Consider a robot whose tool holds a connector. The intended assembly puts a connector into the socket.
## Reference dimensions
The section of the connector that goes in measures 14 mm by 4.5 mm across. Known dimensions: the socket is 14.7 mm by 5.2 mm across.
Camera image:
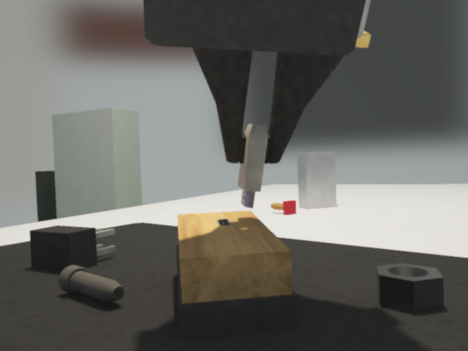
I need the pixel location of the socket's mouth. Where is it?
(223, 222)

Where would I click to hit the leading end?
(246, 205)

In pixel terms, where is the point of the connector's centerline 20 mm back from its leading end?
(251, 168)

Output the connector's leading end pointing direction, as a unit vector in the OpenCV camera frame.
[-0.12, 0.99, 0.08]

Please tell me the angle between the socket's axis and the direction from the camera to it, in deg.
77 degrees

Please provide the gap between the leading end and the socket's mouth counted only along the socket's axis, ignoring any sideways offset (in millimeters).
7.7 mm

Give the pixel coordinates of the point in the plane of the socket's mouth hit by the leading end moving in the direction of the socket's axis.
(246, 220)

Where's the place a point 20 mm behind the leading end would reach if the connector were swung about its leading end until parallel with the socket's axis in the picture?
(245, 167)

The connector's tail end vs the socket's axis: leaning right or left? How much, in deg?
Right, 8 degrees

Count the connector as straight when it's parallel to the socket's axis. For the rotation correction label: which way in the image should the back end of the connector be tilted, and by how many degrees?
Left, 8°

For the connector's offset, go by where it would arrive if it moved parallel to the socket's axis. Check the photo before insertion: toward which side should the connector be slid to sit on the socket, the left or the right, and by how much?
The left, 12.1 mm

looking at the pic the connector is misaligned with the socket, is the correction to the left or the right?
to the left

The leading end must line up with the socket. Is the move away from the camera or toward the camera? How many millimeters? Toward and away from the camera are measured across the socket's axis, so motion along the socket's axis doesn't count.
Unclear from this view: somewhere between 13.0 mm toward and 2.0 mm toward. I'd look again from closer, or from another side.
